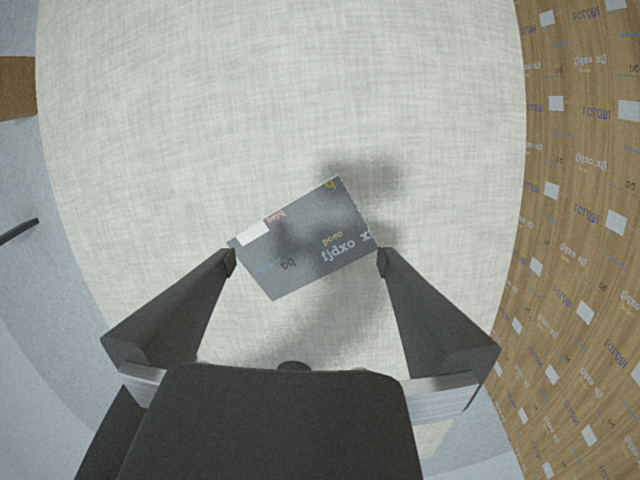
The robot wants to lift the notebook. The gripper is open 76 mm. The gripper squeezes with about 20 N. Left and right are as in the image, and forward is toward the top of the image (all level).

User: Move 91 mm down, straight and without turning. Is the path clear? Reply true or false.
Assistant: true

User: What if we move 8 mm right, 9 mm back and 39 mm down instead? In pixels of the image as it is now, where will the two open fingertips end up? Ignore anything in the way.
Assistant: (264, 241) and (376, 240)

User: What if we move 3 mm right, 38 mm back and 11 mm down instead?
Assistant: (254, 300) and (372, 300)

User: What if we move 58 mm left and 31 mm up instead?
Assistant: (122, 280) and (256, 287)

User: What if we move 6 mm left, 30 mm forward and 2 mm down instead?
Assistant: (220, 203) and (369, 200)
